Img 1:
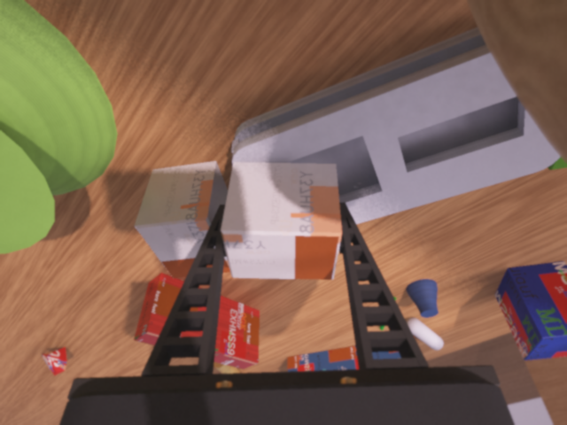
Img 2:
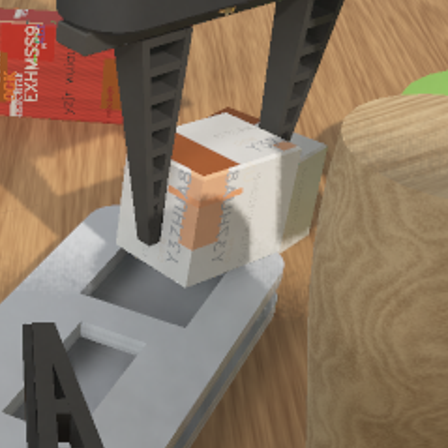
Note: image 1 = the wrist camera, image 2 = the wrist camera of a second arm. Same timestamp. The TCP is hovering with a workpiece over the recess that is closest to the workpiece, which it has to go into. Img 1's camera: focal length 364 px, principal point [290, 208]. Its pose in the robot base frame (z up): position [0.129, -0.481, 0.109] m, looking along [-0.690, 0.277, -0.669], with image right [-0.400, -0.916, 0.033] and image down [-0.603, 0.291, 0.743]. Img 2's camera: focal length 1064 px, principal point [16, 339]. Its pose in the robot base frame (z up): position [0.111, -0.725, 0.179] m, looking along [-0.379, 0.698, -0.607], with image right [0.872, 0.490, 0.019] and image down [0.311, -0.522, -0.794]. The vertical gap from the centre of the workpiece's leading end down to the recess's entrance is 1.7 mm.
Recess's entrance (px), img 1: [324, 181]
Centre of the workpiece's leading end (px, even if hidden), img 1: [285, 188]
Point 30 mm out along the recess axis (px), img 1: [331, 233]
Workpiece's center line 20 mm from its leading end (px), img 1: [283, 222]
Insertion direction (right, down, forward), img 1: [-0.03, -0.74, 0.67]
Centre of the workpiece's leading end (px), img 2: [197, 249]
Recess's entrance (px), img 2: [161, 274]
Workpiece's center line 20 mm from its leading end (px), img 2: [206, 195]
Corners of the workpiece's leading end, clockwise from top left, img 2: [119, 246], [208, 215], [275, 253], [185, 288]
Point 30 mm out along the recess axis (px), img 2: [171, 192]
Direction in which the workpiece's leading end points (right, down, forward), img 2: [-0.05, 0.82, 0.56]
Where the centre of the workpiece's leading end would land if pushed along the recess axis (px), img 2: [196, 254]
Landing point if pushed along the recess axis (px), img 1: [285, 185]

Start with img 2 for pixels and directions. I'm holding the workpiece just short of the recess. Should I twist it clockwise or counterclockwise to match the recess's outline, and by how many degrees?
Counterclockwise, 24 degrees.

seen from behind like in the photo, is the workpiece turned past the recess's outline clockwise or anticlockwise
clockwise

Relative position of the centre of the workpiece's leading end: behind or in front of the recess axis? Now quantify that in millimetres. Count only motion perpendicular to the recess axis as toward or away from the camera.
14.5 mm behind

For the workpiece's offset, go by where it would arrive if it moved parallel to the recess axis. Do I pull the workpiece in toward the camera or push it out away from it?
Pull it in toward the camera, 14.5 mm.

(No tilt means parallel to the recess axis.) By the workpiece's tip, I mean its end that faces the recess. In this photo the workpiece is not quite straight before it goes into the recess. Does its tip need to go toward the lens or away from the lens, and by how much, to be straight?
Away from the lens, 3°

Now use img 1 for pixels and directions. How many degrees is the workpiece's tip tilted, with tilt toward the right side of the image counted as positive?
3°

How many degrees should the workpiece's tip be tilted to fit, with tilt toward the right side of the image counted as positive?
-3°
